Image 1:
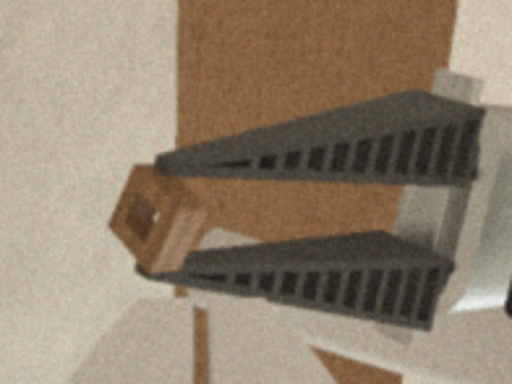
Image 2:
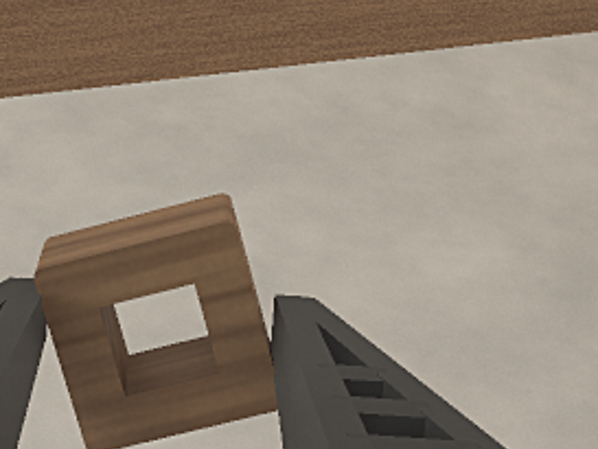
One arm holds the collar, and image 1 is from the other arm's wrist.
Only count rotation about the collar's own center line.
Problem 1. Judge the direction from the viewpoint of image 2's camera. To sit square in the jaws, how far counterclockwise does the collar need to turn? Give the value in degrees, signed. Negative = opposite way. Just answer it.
-18.6
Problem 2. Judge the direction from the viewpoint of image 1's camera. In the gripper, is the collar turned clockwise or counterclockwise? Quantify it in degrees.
18.6° clockwise
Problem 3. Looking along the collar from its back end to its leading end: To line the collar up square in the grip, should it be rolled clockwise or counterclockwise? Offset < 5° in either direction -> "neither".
clockwise
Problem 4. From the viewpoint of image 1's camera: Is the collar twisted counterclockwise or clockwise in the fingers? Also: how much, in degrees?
18.6° clockwise
